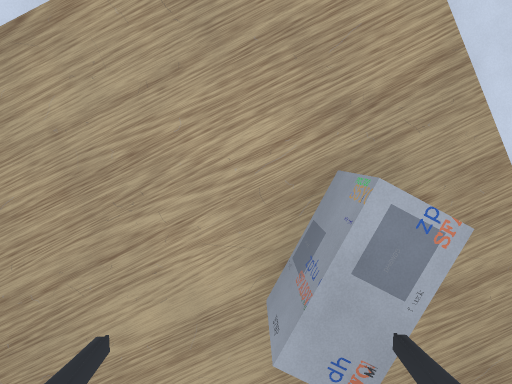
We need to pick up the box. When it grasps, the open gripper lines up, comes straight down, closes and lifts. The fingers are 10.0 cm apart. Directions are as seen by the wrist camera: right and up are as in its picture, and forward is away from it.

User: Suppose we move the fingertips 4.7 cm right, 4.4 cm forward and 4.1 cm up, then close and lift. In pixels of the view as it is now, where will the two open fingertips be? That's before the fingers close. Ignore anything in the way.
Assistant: (247, 217) and (452, 217)

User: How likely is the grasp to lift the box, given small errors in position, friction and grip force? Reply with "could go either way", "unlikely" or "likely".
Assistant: likely

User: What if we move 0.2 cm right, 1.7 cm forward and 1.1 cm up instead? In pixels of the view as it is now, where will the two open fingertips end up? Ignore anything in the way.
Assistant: (134, 295) and (380, 294)

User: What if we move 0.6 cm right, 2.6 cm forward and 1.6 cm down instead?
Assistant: (149, 352) and (380, 350)

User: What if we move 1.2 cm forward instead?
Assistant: (123, 329) and (380, 327)

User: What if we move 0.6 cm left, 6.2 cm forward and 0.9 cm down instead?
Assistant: (150, 307) and (334, 306)
